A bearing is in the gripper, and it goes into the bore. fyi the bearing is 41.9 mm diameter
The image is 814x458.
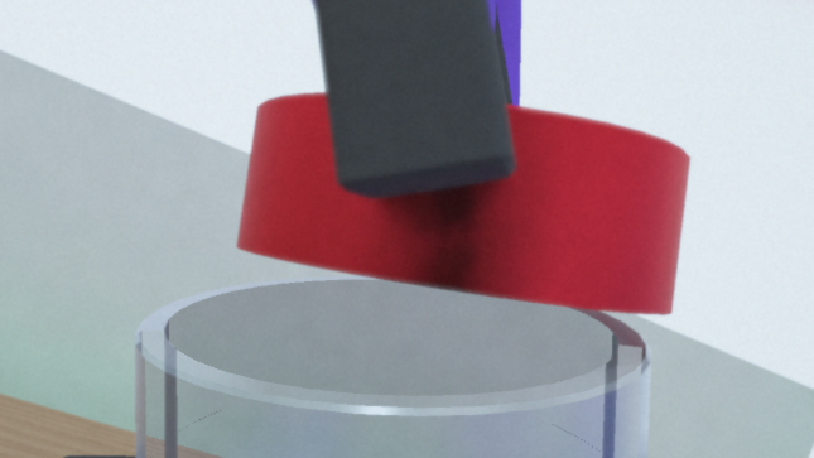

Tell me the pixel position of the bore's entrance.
[385, 320]

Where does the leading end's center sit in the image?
[442, 275]

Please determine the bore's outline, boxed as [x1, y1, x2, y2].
[165, 279, 617, 394]

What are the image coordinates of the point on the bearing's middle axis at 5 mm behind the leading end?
[449, 225]

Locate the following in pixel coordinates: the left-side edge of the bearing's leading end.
[242, 244]

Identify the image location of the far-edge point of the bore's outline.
[392, 280]

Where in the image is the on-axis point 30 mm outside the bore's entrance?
[390, 12]

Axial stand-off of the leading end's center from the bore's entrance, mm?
4.3 mm

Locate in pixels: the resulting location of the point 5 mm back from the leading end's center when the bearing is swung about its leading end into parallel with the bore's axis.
[443, 225]

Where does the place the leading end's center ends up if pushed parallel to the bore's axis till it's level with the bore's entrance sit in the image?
[442, 316]

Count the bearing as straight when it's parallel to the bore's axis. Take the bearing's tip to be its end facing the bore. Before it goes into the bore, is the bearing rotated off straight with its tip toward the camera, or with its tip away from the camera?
It's rotated with its tip toward the camera.

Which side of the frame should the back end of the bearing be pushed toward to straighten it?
Left

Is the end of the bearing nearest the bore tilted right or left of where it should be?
left

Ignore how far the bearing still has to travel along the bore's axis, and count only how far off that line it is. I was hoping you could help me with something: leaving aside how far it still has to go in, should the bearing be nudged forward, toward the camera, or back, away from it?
forward

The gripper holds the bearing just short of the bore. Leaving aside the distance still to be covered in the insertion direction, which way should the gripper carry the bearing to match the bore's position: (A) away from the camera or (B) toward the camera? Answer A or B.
B

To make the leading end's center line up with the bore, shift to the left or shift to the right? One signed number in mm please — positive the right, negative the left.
-5.6

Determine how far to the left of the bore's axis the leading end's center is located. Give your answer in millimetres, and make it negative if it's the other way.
-5.6
